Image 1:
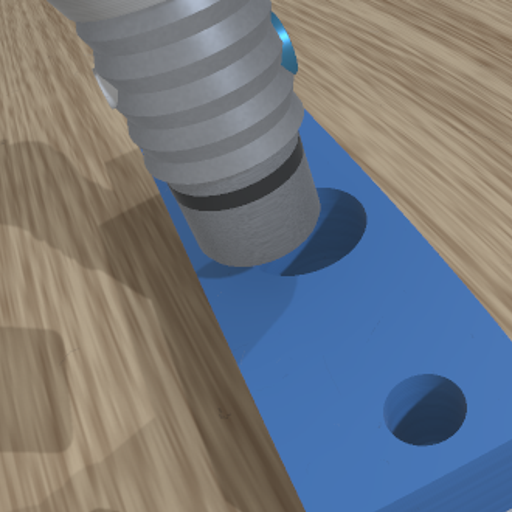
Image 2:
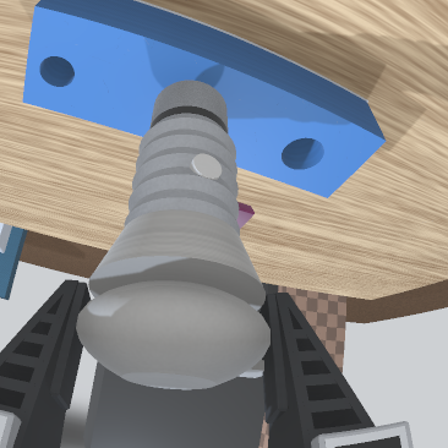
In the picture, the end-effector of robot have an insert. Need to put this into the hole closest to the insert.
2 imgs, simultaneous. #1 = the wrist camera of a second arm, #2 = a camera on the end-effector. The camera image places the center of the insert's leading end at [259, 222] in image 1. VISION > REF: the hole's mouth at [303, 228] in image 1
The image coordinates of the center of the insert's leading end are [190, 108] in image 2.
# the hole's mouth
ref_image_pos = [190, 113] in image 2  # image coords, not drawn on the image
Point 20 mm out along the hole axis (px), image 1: [275, 151]
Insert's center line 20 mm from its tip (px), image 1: [225, 139]
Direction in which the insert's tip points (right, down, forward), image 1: [0.23, 0.50, 0.83]
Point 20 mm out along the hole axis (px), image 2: [189, 150]
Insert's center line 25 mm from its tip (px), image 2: [186, 162]
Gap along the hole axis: 8.8 mm
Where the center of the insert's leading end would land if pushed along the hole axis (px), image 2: [190, 93]
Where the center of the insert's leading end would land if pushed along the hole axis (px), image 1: [272, 254]

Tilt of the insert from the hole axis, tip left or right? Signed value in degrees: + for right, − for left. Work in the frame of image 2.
+1

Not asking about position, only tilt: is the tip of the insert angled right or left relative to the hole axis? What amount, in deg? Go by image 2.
1 degree right

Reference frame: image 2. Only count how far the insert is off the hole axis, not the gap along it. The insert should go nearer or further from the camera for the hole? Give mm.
Further, 8.7 mm.

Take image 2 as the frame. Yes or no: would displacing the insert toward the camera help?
No
